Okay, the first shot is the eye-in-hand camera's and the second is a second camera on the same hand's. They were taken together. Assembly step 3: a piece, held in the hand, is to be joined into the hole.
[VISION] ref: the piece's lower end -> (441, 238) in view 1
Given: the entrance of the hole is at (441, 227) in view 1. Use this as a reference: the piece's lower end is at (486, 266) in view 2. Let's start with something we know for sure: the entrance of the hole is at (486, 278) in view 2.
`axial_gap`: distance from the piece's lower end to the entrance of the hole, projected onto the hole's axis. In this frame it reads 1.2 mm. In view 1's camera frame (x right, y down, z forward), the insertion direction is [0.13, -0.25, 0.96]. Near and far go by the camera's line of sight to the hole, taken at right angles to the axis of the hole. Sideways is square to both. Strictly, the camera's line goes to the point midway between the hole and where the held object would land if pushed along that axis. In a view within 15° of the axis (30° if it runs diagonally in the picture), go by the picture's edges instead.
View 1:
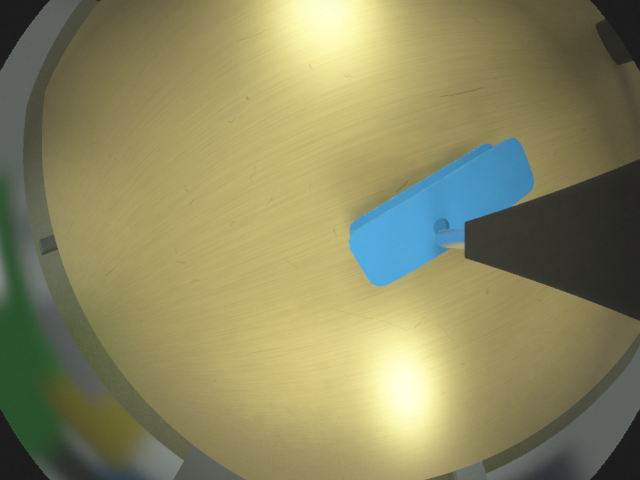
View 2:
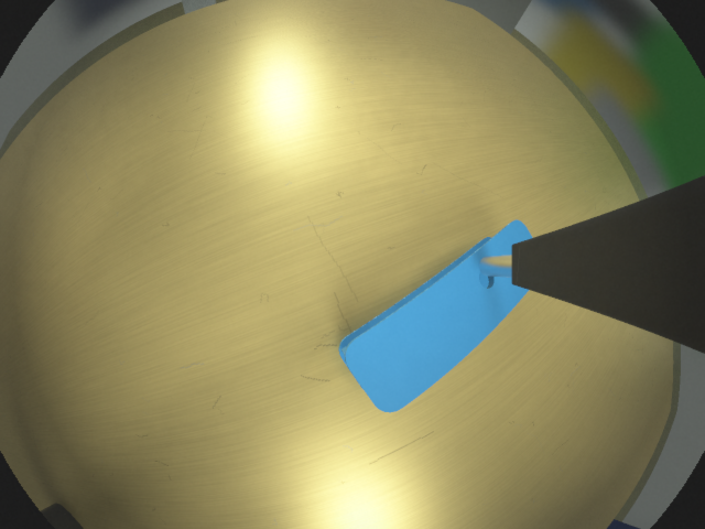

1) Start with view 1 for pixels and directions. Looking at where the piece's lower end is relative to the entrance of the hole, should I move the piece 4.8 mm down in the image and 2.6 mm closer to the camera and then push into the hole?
Not yet. That move goes the wrong way. Tilt the piece's rear end 16° down in the image, pivoting on its tip. Shift the piece 4.8 mm up in the image and 2.6 mm closer to the camera. Then guide it straight in.
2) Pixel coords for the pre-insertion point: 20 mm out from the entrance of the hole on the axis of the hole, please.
(459, 236)
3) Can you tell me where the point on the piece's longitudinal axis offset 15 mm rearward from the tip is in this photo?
(458, 238)
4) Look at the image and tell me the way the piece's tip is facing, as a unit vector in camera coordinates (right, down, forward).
[0.00, 0.00, 1.00]
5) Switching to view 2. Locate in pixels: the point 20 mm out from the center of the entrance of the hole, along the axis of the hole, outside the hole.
(516, 267)
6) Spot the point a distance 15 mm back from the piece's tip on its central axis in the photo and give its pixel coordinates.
(505, 266)
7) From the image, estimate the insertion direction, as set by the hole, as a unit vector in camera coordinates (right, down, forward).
[-0.13, 0.25, 0.96]
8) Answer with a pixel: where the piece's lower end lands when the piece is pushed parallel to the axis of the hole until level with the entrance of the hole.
(485, 266)
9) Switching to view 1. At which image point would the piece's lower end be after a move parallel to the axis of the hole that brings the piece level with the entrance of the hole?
(440, 238)
